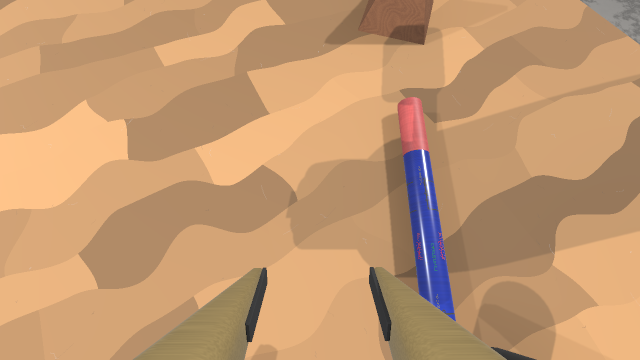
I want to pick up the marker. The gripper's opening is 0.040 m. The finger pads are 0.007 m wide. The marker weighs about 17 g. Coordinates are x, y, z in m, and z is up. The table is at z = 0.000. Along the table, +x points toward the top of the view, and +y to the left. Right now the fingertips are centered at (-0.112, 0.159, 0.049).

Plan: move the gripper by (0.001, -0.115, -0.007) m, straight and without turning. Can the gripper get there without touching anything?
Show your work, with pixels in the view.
Path of the gripper's tip: (318, 274) to (592, 274)
Height above the table: 0.049 m to 0.042 m
Nothing is in the way.
Answer: Yes.

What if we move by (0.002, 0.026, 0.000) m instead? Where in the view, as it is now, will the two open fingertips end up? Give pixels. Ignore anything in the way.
(201, 270) and (303, 269)

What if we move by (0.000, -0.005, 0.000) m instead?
(281, 274) and (382, 274)

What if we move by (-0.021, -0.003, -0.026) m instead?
(280, 327) and (369, 326)
